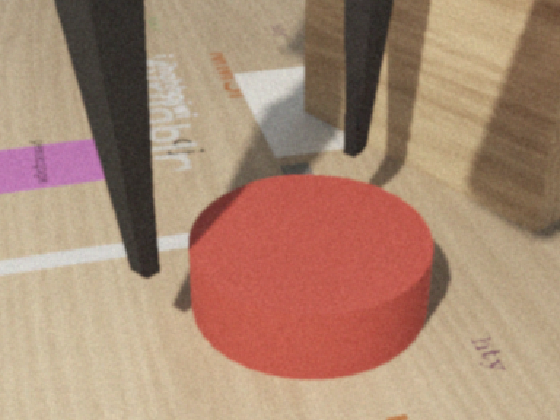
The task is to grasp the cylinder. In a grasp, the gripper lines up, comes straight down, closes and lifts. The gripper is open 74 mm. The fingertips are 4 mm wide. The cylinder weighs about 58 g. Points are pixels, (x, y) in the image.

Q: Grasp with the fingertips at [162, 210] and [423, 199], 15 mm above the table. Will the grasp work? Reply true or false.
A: false
